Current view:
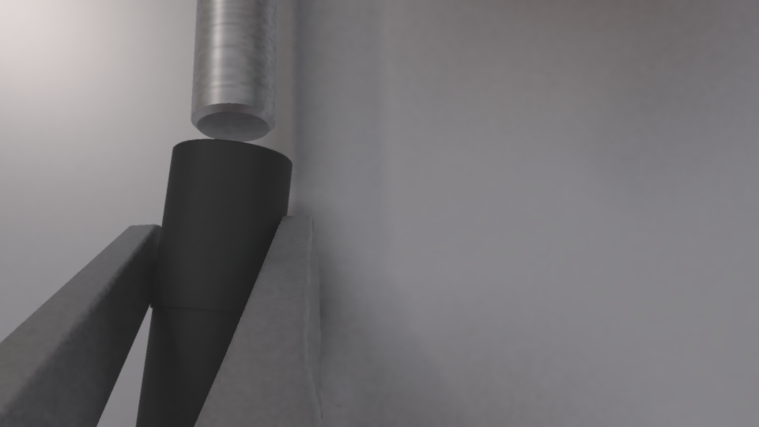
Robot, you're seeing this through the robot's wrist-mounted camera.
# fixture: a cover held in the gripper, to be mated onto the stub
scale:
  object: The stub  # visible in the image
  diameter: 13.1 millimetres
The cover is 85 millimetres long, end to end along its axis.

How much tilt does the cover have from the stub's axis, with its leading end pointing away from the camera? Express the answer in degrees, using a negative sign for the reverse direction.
-8

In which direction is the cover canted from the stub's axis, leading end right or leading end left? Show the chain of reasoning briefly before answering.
Leading end at (233, 156)
30 mm back along its center line: (208, 354)
If it were straight, that would be at (227, 352)
The difference has a component of 18.7 px left
At about 7.13 px/mm, that's 18.7 / 7.13 = 2.6 mm
Its back end leans asin(2.6 / 30) = 5° that way, so its leading end points right
Final answer: right
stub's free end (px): (233, 127)
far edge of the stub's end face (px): (233, 141)
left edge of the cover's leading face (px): (173, 148)
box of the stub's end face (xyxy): [197, 111, 269, 142]
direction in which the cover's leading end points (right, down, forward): [0.08, -0.98, 0.21]
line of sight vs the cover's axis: 75 deg
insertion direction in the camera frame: [-0.03, -0.95, 0.32]
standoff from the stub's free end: 4.9 mm
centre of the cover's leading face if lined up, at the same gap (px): (232, 156)
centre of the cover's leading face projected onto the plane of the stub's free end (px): (234, 127)
